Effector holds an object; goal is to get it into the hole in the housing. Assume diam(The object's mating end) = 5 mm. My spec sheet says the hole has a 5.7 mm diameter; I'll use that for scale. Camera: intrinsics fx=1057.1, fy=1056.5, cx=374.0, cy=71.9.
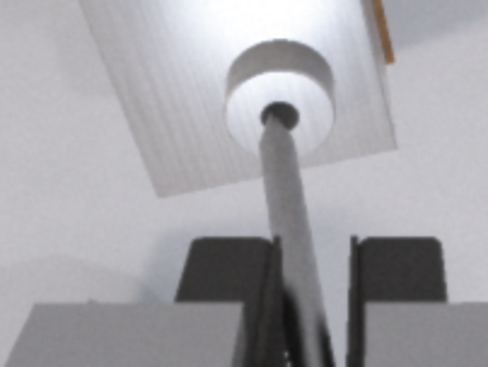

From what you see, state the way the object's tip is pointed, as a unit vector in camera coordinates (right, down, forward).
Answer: [-0.17, -0.54, 0.82]

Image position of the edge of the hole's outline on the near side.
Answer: (280, 100)

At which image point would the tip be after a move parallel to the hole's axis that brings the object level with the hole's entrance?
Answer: (271, 113)

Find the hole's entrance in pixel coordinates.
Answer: (279, 117)

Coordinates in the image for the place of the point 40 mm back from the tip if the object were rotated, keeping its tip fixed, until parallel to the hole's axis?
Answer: (267, 316)

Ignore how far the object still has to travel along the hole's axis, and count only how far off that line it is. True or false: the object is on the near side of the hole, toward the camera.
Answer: True

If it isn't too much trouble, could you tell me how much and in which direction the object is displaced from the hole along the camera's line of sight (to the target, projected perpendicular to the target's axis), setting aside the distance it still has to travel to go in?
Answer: 1 mm toward the camera

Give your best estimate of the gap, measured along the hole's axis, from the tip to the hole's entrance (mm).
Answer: 0 mm

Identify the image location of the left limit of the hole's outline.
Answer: (260, 117)

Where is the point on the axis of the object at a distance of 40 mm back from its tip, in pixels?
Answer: (304, 319)

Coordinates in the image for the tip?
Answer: (271, 113)

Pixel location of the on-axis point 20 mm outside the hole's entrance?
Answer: (278, 206)

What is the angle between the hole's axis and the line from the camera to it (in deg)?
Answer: 34 deg

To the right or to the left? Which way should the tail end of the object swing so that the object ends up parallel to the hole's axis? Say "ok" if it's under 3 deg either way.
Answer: Left

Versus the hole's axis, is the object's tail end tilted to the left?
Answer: No

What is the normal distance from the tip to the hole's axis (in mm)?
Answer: 1 mm
